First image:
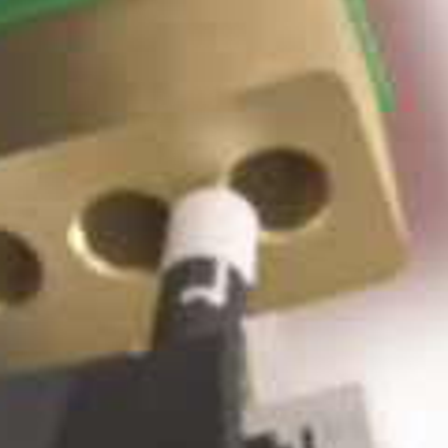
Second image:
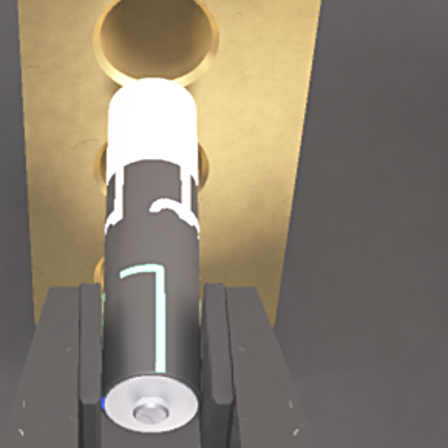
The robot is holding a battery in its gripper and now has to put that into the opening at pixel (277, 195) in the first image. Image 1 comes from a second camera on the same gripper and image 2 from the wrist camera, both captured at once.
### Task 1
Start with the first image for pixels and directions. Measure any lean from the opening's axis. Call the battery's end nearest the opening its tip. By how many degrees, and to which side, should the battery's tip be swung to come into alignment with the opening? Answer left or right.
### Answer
3 degrees, left
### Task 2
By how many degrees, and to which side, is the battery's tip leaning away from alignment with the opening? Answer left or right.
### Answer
3 degrees, right
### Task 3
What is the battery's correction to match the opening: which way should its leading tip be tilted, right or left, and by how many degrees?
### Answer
Left, 3 degrees
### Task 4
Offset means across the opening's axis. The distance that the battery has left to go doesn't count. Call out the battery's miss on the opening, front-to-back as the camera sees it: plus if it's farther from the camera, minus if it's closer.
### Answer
+2 mm
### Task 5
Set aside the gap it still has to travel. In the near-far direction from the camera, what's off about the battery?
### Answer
It's too far from the camera.
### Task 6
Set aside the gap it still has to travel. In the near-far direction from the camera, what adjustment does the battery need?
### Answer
Move it nearer the camera.
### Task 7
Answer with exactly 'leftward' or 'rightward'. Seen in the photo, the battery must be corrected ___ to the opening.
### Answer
rightward
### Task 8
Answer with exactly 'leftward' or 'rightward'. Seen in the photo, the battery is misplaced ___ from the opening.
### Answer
leftward
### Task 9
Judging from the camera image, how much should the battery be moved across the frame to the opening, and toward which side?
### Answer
8 mm toward the right
